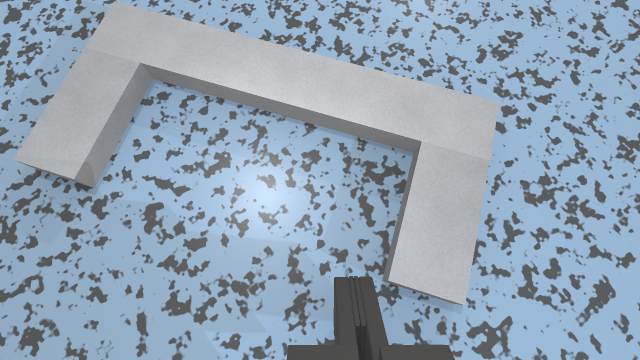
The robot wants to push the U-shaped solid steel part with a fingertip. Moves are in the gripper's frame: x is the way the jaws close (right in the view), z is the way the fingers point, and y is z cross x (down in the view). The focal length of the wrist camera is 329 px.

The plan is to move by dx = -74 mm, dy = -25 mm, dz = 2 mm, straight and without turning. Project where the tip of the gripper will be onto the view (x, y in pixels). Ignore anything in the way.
(104, 227)

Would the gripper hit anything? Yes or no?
No
